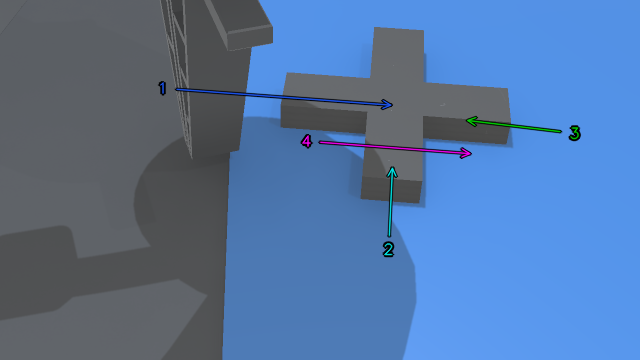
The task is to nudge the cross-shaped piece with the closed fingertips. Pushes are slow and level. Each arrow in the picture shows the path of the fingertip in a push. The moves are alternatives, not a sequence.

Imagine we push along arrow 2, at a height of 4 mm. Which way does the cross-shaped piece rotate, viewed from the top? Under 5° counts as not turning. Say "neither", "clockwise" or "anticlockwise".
neither

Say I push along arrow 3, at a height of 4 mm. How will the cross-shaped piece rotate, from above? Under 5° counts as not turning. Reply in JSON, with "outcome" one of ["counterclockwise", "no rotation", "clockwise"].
{"outcome": "no rotation"}
